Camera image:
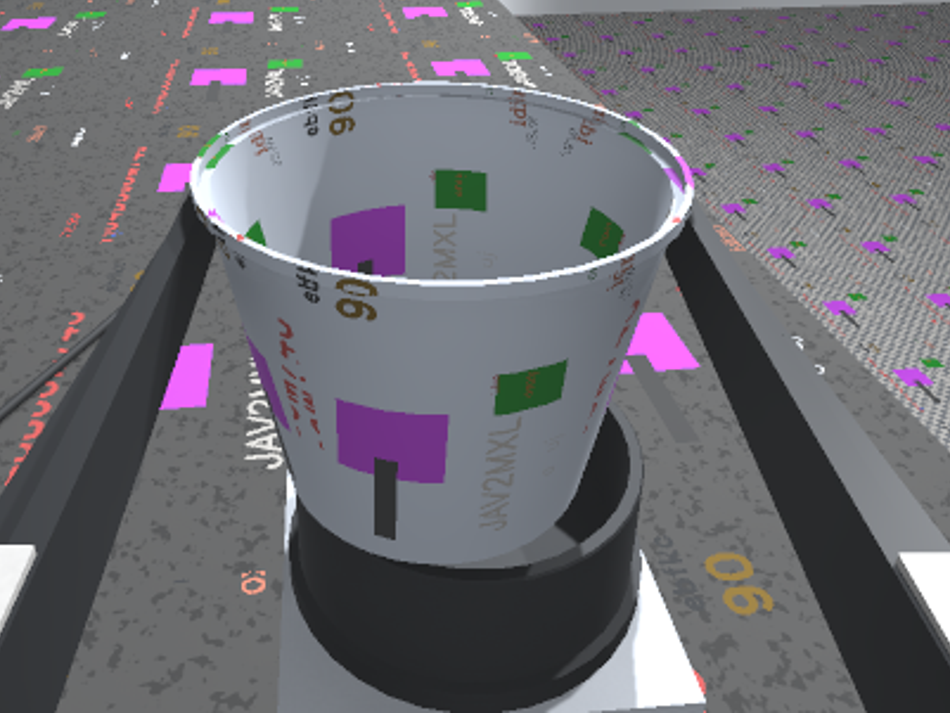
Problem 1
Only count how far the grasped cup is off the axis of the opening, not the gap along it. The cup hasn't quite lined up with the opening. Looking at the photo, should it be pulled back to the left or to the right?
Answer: It should be pulled back to the right.

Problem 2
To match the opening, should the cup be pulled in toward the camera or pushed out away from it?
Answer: Pushed out
